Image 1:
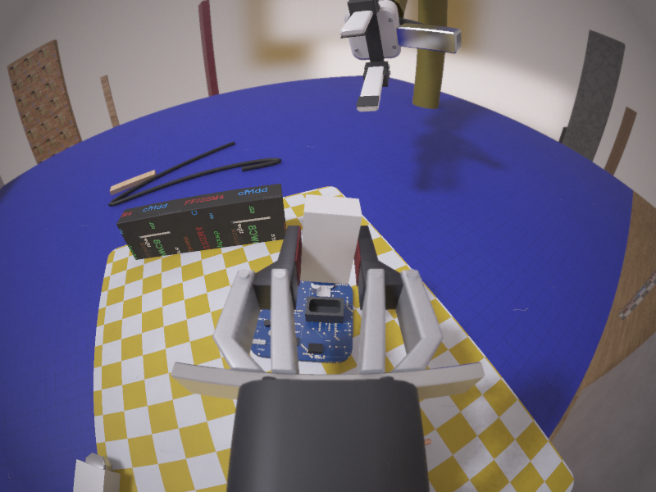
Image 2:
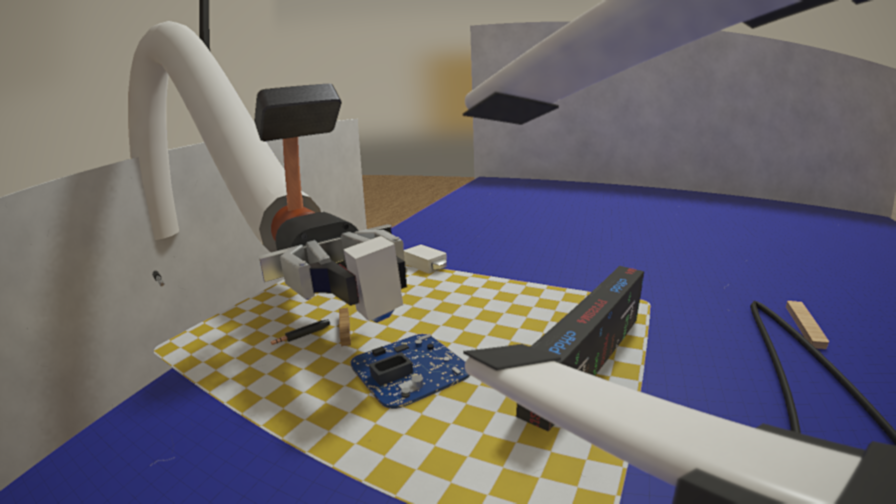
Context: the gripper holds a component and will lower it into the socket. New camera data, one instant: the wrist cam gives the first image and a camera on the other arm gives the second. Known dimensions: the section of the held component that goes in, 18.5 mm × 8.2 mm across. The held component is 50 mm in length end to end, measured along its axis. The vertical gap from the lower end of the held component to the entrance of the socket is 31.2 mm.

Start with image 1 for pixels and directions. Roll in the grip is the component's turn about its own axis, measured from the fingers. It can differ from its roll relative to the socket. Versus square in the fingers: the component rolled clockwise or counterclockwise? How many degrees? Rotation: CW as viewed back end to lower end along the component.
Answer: 0°
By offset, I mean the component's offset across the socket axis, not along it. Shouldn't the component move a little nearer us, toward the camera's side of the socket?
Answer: No
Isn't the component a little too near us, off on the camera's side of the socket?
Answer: Yes
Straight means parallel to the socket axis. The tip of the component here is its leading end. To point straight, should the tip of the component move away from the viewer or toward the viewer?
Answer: away
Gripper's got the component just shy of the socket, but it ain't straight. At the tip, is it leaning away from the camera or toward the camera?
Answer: Toward
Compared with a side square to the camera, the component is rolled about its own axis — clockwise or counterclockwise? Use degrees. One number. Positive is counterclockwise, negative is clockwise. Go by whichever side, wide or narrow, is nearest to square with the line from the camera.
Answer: +5
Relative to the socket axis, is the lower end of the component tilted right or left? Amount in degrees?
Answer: 6° left
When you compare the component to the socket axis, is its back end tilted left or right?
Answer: right
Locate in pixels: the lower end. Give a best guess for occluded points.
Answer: (323, 282)
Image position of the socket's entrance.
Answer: (324, 305)
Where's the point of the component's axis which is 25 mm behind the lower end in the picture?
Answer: (327, 248)
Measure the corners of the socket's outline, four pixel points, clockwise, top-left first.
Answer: (309, 298), (341, 300), (340, 313), (308, 311)
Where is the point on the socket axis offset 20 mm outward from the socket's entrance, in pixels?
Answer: (324, 287)
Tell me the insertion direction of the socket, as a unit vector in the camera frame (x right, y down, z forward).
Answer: [0.00, 0.74, 0.68]
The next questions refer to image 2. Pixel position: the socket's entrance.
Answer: (390, 363)
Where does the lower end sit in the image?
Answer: (381, 318)
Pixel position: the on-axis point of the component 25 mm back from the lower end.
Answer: (375, 284)
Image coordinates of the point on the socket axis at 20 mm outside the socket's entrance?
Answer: (387, 337)
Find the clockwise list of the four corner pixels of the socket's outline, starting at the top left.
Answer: (372, 364), (400, 354), (408, 361), (379, 372)
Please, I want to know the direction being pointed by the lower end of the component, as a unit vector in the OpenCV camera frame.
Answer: [0.07, 0.90, 0.44]
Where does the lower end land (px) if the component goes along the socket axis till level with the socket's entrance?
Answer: (387, 359)
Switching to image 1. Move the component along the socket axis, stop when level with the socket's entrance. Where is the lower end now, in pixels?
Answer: (323, 313)
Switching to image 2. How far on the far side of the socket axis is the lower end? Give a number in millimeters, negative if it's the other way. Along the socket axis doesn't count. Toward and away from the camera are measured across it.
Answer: +5.4
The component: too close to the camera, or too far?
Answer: Too far
